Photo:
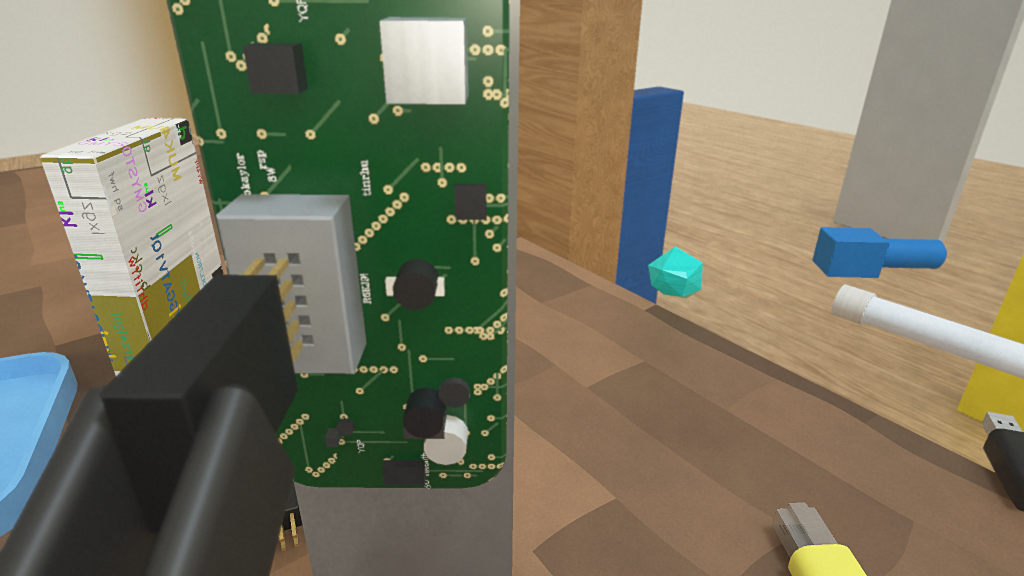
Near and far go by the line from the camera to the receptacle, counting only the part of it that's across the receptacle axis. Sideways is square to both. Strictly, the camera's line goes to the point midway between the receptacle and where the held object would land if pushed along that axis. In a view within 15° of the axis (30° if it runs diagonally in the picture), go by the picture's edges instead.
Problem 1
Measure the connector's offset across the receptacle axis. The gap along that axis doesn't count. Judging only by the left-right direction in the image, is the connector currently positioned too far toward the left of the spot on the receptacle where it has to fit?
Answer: Yes
